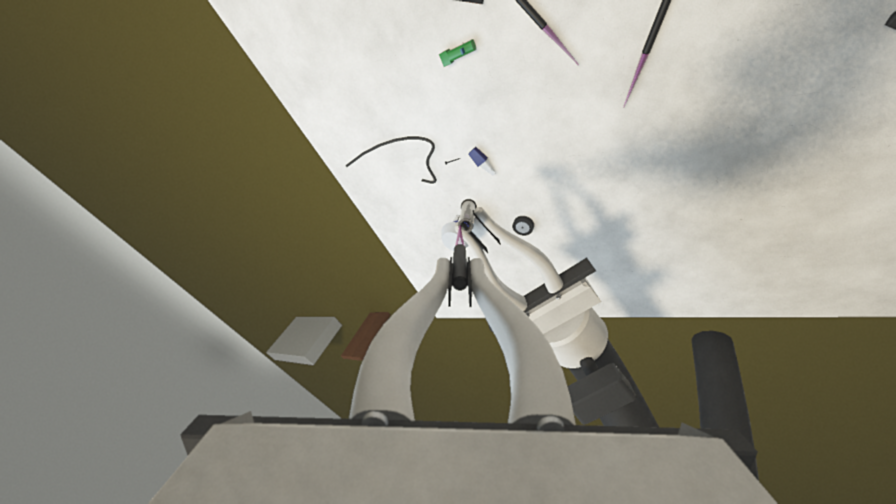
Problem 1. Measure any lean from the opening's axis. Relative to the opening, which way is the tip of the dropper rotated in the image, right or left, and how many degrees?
Left, 3 degrees
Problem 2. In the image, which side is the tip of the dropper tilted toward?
Left
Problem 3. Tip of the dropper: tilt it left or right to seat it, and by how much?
Right by 3°
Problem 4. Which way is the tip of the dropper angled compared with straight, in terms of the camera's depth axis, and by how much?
Away from the camera, 3°
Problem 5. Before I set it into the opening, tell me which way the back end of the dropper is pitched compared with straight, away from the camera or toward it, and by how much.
Toward the camera by 3°
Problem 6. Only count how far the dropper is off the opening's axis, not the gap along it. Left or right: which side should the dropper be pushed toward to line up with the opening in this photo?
right
